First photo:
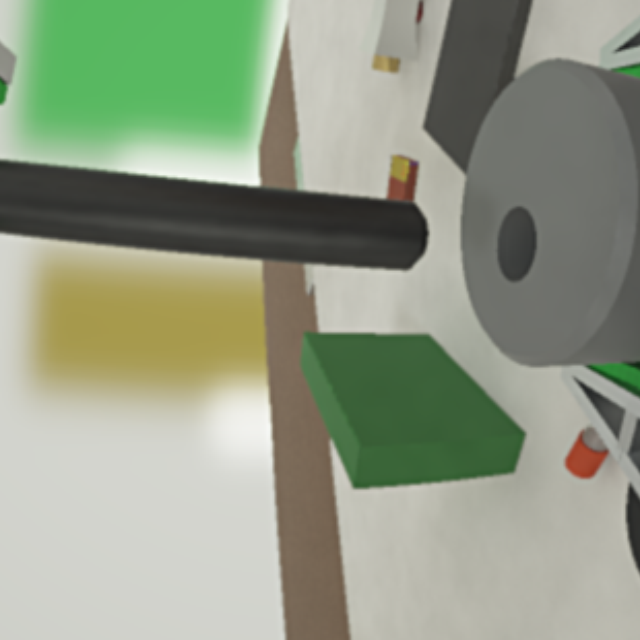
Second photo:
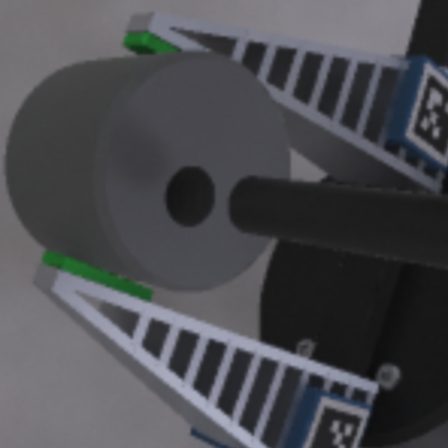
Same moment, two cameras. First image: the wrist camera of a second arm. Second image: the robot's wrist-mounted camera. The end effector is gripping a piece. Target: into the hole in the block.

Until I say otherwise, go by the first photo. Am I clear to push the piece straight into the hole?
Yes. It's lined up and straight, so guide it straight in.
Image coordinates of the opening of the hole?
[515, 244]
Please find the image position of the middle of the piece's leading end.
[419, 236]
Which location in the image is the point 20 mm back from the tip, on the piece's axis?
[223, 219]
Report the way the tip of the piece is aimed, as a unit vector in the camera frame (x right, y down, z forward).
[0.97, 0.10, 0.20]
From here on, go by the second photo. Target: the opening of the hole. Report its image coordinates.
[190, 196]
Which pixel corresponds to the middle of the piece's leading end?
[244, 203]
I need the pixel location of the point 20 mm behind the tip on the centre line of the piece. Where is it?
[360, 219]
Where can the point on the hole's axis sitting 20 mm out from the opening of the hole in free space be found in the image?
[289, 210]
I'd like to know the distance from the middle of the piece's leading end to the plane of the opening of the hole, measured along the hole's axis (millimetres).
11.6
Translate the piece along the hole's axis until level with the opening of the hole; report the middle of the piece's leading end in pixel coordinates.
[190, 196]
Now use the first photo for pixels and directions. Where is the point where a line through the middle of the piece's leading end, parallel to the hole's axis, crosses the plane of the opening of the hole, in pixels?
[515, 244]
